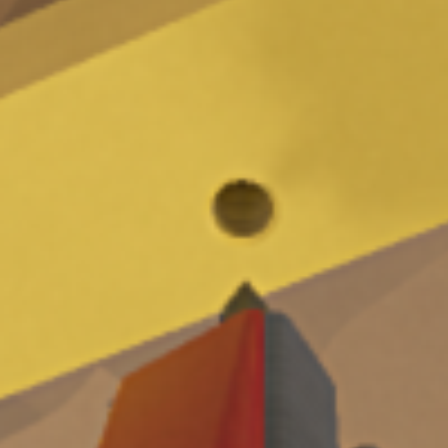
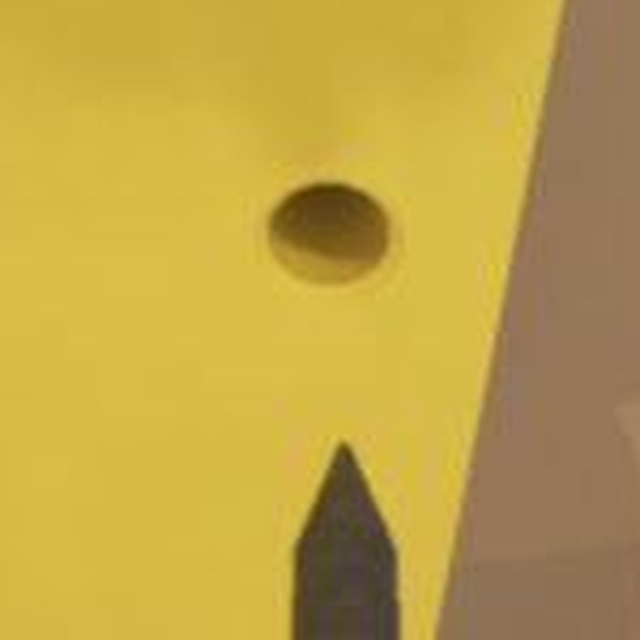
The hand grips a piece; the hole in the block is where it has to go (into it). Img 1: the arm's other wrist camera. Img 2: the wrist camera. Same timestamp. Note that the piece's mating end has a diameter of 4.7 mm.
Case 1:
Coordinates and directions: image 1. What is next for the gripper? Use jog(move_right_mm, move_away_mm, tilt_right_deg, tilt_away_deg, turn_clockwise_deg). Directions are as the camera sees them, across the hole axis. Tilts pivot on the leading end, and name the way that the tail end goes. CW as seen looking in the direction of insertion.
jog(-0.4, -0.6, 0, 0, 0)
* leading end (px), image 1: (245, 283)
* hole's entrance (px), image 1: (242, 212)
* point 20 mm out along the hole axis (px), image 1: (242, 299)
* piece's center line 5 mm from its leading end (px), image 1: (245, 307)
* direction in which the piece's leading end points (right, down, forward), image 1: [-0.01, -0.56, 0.83]
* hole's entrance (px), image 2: (328, 243)
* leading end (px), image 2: (344, 448)
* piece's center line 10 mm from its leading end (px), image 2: (345, 607)
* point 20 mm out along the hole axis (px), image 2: (329, 517)
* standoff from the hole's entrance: 15 mm
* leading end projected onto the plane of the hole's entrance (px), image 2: (342, 243)
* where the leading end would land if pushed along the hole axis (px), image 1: (245, 217)
